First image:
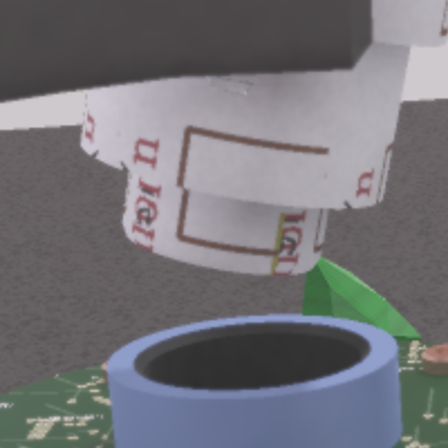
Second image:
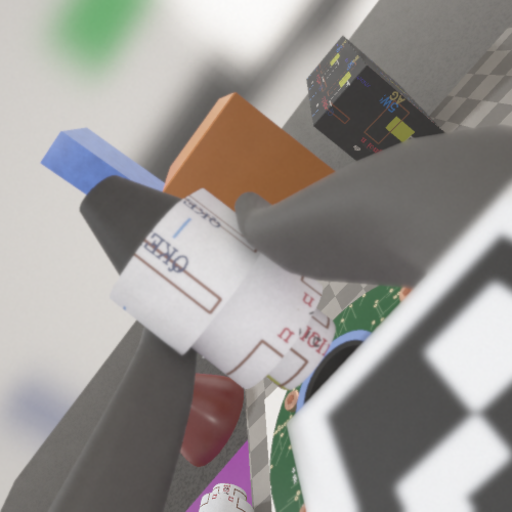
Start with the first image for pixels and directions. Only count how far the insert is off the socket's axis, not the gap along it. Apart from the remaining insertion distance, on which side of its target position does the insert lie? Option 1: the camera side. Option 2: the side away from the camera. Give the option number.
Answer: 1
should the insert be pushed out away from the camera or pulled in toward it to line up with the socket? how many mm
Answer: pushed out away from the camera, 2.5 mm
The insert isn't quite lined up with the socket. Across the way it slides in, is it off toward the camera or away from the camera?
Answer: toward
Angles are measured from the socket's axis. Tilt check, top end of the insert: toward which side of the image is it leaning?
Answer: Right
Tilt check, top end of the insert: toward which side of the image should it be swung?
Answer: Left
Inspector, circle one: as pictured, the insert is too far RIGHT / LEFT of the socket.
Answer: Left
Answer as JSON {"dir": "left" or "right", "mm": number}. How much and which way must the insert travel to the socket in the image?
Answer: {"dir": "right", "mm": 2.3}
